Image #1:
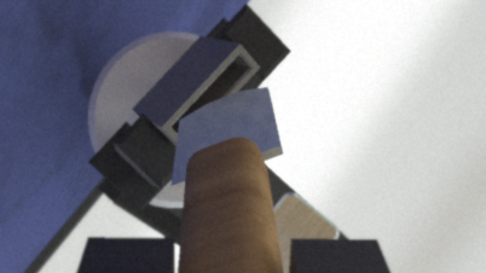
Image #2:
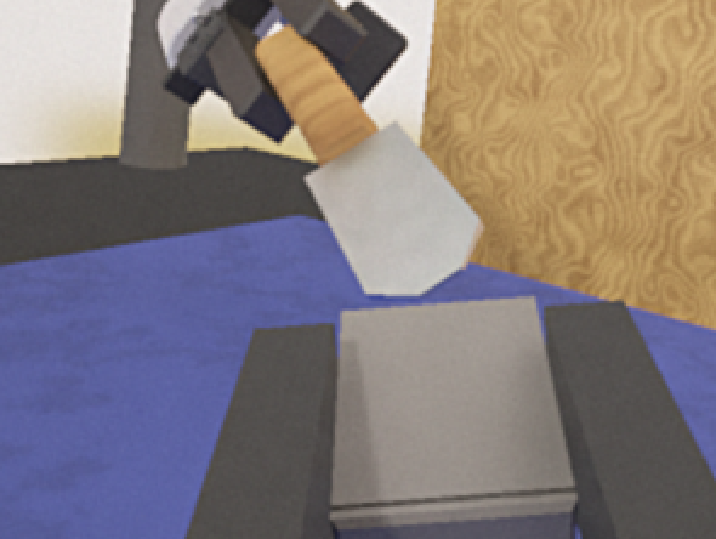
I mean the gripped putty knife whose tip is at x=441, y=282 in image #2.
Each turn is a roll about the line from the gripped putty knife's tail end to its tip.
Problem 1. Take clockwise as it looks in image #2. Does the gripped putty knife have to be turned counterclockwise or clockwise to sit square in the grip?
counterclockwise

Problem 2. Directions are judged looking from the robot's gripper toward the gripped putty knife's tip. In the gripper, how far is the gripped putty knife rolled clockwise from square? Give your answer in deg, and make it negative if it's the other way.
-22

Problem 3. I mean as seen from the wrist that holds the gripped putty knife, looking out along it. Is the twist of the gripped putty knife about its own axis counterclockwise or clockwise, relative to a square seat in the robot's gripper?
counterclockwise

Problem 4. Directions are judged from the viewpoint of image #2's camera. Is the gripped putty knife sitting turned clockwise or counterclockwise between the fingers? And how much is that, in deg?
clockwise, 22°

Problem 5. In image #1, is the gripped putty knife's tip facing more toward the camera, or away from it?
away
